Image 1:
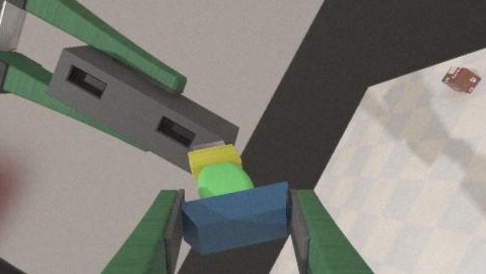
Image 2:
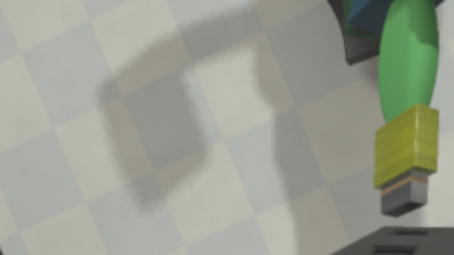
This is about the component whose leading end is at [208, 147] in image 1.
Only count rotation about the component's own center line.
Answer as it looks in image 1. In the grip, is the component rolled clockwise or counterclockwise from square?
counterclockwise
